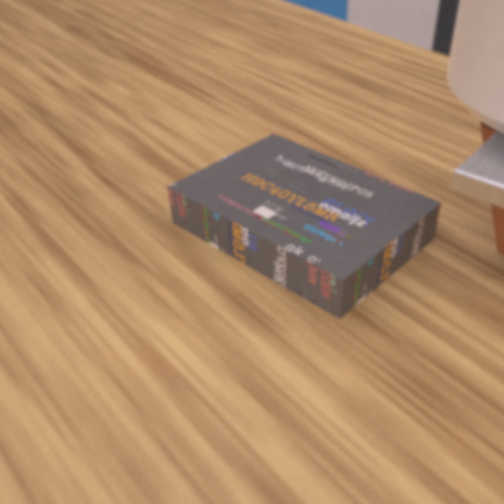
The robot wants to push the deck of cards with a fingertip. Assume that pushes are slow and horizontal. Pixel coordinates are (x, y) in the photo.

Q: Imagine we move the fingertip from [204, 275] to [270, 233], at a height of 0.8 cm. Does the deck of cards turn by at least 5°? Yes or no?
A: No
